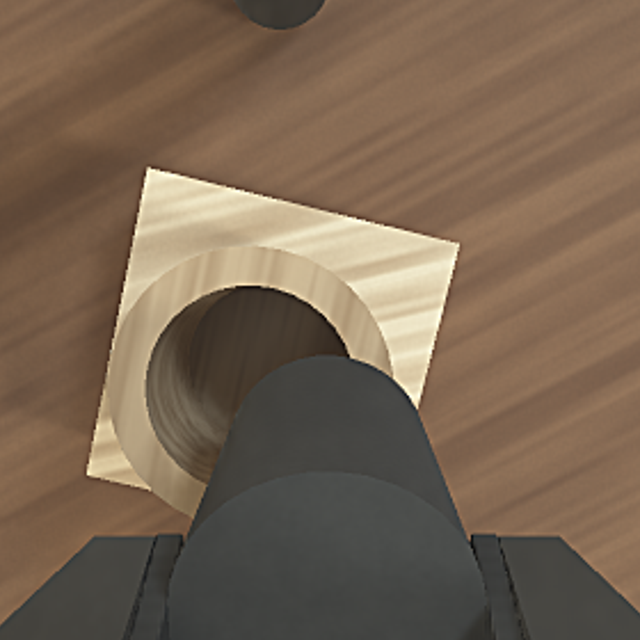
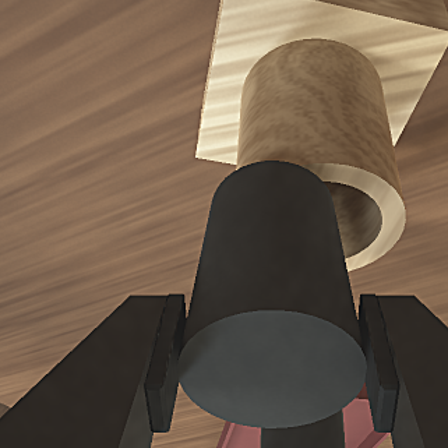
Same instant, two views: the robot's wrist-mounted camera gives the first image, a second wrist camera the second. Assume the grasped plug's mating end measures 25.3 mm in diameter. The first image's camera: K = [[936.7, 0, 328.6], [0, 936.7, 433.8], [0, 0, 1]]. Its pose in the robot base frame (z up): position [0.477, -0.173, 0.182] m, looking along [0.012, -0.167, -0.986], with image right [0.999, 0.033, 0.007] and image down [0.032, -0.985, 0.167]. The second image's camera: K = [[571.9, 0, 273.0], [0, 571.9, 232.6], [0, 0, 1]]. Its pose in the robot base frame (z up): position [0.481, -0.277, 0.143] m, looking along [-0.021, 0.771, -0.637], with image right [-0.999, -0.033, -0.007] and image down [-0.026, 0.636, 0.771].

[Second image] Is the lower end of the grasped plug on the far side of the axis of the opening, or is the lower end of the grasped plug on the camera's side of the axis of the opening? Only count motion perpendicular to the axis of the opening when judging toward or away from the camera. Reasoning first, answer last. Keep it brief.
Tip at [272, 212], opening at [318, 225]
Gap along the axis ≈ 2.5 mm
Pushed straight in, it lands at [272, 203]
Its miss has a component of 23.6 px towards the camera
Scale that way ≈ 3.3 px/mm
Offset = 23.6 / 3.3 = 7.2 mm
So: camera's side
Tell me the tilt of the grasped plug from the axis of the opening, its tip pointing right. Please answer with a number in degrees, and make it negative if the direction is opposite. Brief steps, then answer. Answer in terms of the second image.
Tip at [272, 212]
30 mm back along its center line: [272, 332]
If it were straight, that would be at [271, 353]
The difference has a component of 3.0 px right
At about 6.41 px/mm, that's 3.0 / 6.41 = 0.5 mm
Its rear end leans asin(0.5 / 30) = 1° that way, so its tip points left
So: -1
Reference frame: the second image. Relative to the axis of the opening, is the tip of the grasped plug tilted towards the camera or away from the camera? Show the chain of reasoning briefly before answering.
Tip at [272, 212]
30 mm back along its center line: [272, 332]
If it were straight, that would be at [271, 353]
The difference has a component of 18.4 px towards the camera
At about 3.15 px/mm, that's 18.4 / 3.15 = 5.8 mm
Its rear end leans asin(5.8 / 30) = 11° that way, so its tip points away from the camera
So: away
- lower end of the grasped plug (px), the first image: [327, 449]
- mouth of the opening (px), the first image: [250, 392]
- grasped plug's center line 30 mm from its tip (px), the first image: [327, 571]
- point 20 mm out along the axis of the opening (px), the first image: [235, 416]
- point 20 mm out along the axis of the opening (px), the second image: [323, 309]
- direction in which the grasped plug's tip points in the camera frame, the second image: [0.00, -0.63, 0.78]
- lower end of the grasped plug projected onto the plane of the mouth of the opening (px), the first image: [327, 445]
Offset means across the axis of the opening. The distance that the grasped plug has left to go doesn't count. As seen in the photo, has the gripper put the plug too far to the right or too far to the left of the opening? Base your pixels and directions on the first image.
It has put it too far to the right.
